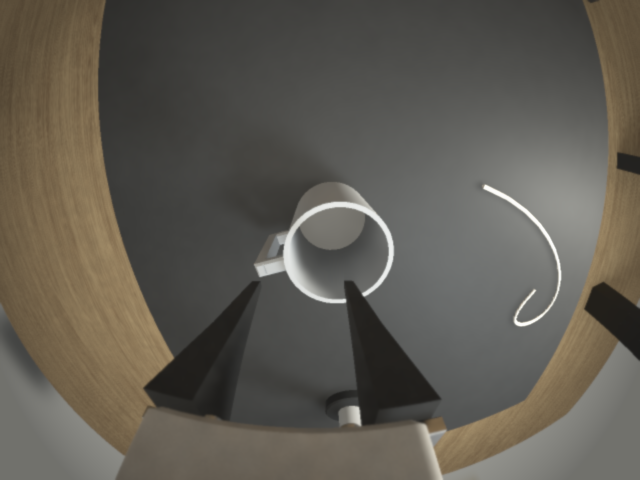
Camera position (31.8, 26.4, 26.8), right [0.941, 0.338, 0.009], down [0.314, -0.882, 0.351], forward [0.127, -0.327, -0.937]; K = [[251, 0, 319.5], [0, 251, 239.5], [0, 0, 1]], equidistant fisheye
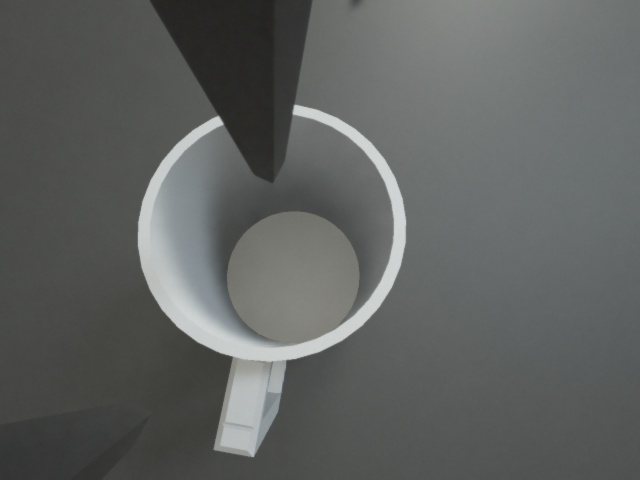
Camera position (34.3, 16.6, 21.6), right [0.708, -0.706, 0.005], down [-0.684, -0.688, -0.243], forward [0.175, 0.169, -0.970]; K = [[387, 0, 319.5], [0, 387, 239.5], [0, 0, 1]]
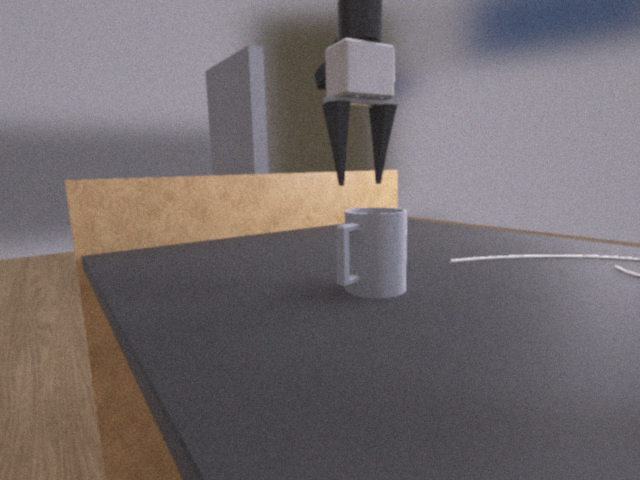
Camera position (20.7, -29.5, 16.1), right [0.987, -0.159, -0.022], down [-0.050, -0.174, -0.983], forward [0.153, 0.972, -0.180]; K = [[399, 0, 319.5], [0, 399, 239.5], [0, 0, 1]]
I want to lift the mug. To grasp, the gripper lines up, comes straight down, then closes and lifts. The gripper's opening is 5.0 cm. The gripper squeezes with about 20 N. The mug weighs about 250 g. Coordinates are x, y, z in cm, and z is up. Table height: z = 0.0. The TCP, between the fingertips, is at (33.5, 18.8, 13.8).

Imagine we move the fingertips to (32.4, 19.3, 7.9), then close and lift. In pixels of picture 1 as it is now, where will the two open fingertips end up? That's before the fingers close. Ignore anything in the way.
(265, 238) and (326, 238)

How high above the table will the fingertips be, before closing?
7.9 cm

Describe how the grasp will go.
It's held firmly, and lifts cleanly.
